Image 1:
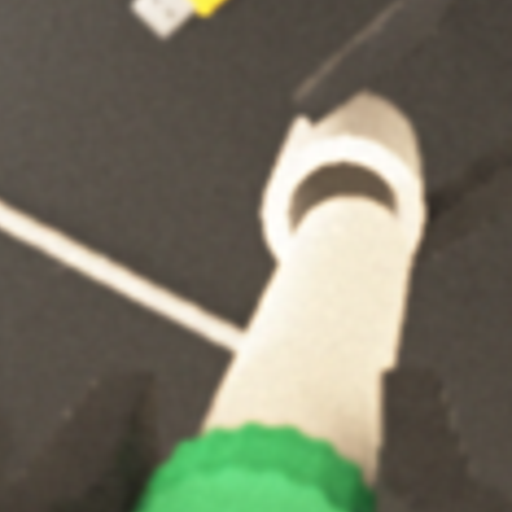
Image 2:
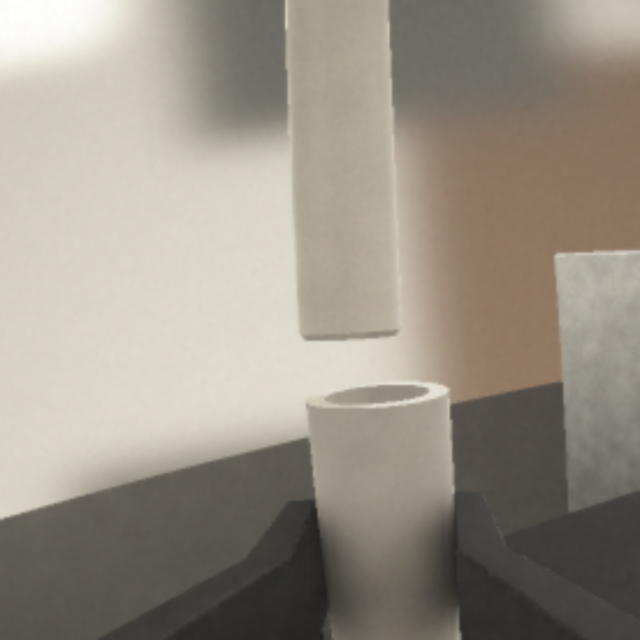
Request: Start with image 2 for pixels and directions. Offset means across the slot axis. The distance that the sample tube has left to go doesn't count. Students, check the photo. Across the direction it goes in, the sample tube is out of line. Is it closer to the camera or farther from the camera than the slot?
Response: Farther
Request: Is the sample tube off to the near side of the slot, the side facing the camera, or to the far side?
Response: far
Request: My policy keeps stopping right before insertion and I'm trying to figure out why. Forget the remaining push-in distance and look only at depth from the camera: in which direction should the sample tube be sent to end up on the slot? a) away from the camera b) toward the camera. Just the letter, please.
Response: b
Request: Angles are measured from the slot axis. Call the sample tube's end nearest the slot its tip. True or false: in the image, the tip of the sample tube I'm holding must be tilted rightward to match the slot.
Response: True
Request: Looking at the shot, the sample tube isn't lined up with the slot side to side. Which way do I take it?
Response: Right
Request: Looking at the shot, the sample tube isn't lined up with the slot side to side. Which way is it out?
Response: Left
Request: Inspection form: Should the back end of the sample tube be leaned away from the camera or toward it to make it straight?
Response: The back end should be leaned 2° toward the camera.
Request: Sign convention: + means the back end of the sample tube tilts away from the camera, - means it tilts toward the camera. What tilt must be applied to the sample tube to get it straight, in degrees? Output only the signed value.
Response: -2
